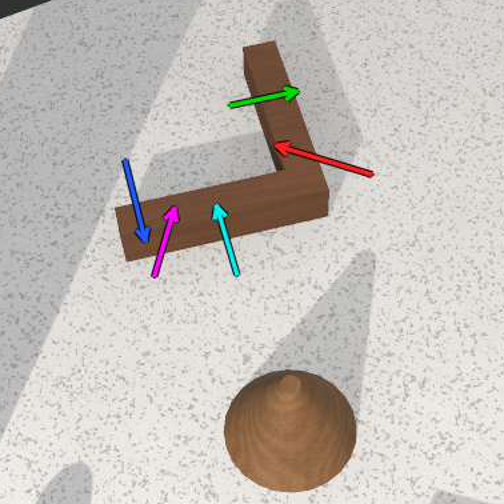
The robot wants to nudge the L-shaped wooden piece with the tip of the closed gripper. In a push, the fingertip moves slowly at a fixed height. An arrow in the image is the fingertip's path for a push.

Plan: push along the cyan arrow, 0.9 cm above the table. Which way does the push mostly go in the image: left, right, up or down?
up

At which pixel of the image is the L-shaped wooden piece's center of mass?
[249, 167]

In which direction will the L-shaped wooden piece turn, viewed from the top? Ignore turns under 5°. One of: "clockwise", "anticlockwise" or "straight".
clockwise
